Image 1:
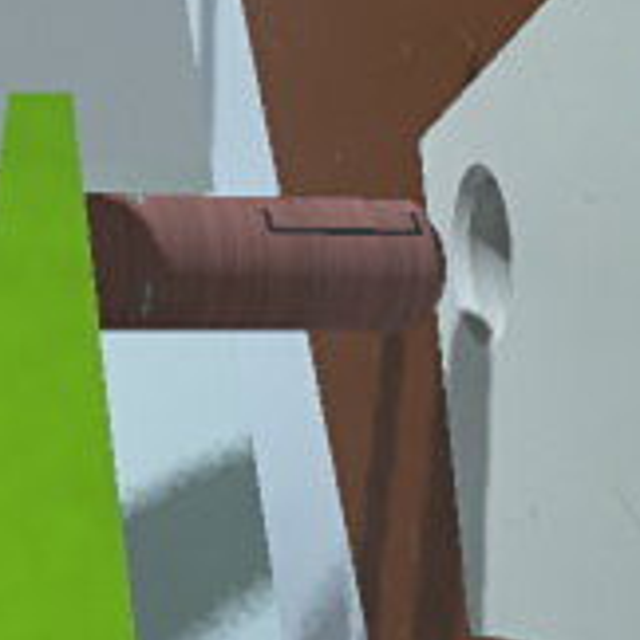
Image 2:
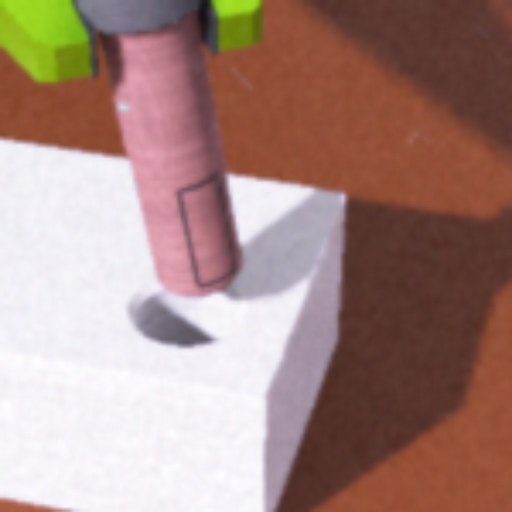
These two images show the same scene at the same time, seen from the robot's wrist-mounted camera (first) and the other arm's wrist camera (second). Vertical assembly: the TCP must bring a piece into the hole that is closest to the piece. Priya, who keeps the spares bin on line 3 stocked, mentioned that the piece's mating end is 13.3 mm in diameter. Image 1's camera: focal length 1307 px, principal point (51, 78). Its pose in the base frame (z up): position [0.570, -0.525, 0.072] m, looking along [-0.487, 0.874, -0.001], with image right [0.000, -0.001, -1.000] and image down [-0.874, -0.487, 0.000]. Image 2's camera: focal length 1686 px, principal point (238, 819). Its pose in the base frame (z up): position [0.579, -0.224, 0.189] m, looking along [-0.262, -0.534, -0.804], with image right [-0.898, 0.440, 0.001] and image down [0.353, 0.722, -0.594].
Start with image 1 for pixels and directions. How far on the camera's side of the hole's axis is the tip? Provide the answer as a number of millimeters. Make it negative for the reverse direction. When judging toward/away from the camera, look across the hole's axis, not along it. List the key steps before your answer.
Image 1: tip at (424, 266), hole at (480, 253)
Image 2: tip at (202, 281), hole at (186, 309)
Let g be the gap along the axis, d the offset away from image 1's camera, and s the offset downward in image 1
s ≈ 1.3 mm
In image 1 it looks 5.4 mm out along the axis: 0.95 g + 0.31 d = 5.4
In image 2 it looks 2.5 mm across the axis (right is positive): 0.88 d + 0.48 s = 2.5
Solving: g = 5.0 mm, d = 2.1 mm
So: -2.1

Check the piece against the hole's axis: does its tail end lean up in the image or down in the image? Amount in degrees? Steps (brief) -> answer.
Tip at (424, 266)
30 mm back along its center line: (135, 261)
If it were straight, that would be at (126, 266)
The difference has a component of 4.8 px up in the image
At about 10.18 px/mm, that's 4.8 / 10.18 = 0.5 mm
Its tail end leans asin(0.5 / 30) = 1° that way, so its tip points down in the image
So: Up, 1°

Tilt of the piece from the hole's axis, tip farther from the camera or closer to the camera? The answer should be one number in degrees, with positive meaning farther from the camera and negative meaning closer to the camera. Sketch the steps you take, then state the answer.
If it were straight, the piece would be seen about 74° from end-on
It's seen about 64° from end-on
Its tail end leans 74 - 64 = 10° closer to the camera, so its tip points farther from the camera
So: 10

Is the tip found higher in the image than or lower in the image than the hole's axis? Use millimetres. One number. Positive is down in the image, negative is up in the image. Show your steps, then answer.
Tip at (424, 266), hole at (480, 253)
Gap along the axis ≈ 5.0 mm
Pushed straight in, it lands at (473, 266)
Its miss has a component of 12.6 px down in the image
Scale that way ≈ 10.05 px/mm
Offset = 12.6 / 10.05 = 1.3 mm
So: 1.3
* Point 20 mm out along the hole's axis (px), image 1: (278, 253)
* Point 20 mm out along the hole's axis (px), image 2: (183, 191)
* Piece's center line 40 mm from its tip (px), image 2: (146, 14)
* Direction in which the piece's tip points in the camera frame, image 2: [0.17, 0.64, 0.75]
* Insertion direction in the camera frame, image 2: [0.00, 0.59, 0.80]
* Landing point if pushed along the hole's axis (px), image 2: (202, 309)
